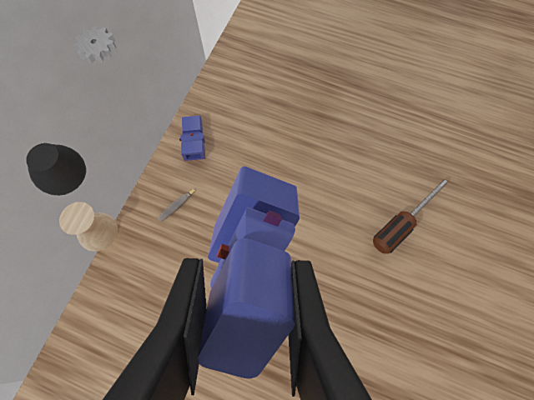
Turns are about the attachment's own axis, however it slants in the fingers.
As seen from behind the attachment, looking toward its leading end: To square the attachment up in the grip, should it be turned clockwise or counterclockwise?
counterclockwise

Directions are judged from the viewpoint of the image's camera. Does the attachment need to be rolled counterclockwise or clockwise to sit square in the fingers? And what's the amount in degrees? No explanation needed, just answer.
counterclockwise, 22°

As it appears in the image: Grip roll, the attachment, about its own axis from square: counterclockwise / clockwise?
clockwise
